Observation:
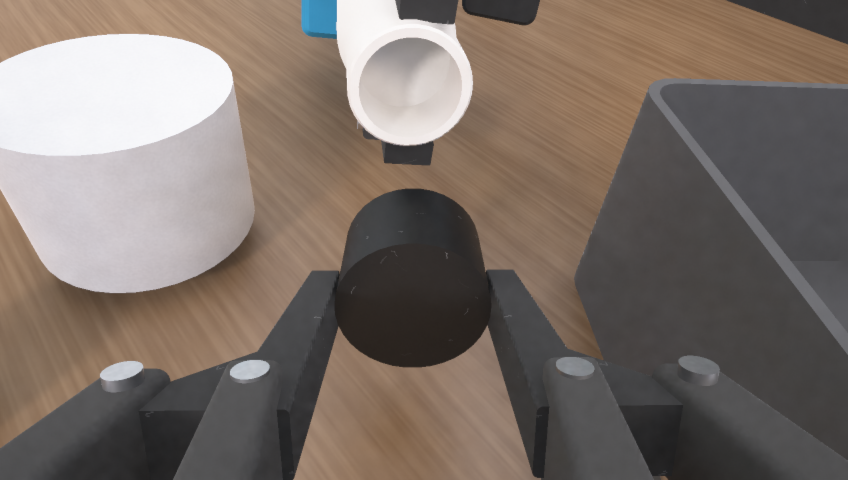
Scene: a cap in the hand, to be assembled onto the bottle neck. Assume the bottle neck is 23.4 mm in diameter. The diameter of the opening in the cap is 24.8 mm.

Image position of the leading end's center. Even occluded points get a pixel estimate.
(412, 247)
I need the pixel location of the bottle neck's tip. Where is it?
(410, 90)
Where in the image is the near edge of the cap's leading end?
(400, 188)
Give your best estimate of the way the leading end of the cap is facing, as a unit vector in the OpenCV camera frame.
[-0.02, -0.52, 0.86]
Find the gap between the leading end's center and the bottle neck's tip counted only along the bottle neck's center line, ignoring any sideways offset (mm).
3 mm
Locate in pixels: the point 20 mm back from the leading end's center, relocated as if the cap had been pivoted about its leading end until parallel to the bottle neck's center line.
(424, 312)
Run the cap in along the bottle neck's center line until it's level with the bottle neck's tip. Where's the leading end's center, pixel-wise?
(411, 238)
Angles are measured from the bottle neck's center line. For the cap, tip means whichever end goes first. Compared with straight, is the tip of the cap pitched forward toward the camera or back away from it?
The tip is pitched back away from the camera.
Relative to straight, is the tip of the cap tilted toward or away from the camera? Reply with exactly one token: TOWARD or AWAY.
AWAY
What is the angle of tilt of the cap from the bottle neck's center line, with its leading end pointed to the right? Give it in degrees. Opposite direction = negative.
+5
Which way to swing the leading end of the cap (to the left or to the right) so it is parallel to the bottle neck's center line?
Left
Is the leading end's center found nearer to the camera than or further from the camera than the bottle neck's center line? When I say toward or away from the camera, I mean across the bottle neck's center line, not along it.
Further
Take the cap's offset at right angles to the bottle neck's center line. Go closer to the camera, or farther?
Closer.
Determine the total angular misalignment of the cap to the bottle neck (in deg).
9°
